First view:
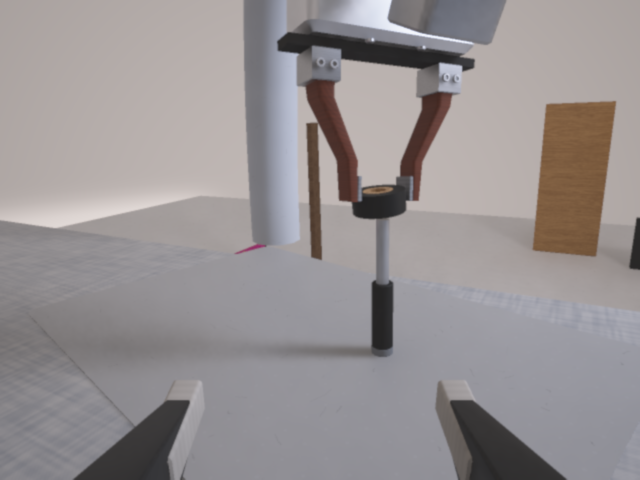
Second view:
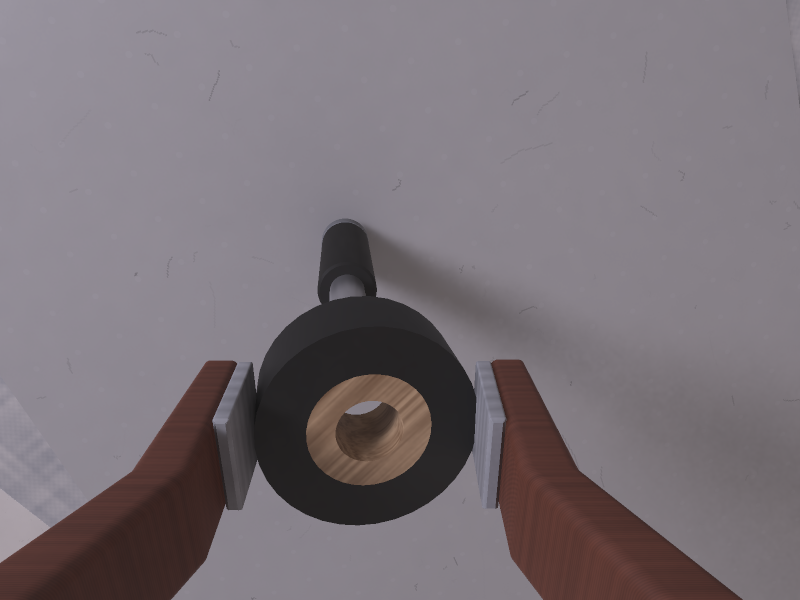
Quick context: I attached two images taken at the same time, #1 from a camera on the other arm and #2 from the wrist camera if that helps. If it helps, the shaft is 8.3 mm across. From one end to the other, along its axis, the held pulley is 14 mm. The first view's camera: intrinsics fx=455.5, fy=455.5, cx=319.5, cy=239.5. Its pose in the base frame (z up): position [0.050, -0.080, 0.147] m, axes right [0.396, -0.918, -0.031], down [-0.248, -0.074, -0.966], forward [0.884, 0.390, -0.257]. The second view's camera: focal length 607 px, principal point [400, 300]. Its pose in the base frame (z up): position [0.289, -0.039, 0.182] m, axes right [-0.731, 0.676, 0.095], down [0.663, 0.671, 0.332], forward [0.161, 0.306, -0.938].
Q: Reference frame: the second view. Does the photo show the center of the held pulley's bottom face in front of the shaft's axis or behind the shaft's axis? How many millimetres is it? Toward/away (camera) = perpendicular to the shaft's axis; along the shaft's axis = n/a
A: 1.8 mm behind

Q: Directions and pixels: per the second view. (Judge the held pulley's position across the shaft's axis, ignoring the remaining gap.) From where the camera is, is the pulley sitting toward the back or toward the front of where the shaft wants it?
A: back

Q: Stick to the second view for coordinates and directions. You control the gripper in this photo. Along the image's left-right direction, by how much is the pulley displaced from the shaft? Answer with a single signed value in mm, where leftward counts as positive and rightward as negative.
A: -1.2 mm

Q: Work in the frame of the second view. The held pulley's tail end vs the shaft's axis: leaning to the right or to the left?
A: Right

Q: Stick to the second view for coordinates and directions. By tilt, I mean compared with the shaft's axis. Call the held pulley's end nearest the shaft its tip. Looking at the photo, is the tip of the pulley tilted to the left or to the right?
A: To the left.
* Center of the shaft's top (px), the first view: [382, 219]
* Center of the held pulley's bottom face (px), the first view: [379, 212]
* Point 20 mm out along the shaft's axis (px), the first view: [382, 187]
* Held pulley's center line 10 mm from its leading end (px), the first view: [378, 196]
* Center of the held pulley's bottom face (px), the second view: [358, 387]
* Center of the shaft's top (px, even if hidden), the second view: [350, 367]
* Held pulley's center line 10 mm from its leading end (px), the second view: [366, 417]
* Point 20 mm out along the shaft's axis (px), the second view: [353, 428]
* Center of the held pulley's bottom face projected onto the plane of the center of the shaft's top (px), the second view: [357, 376]
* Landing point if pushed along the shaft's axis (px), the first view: [379, 218]
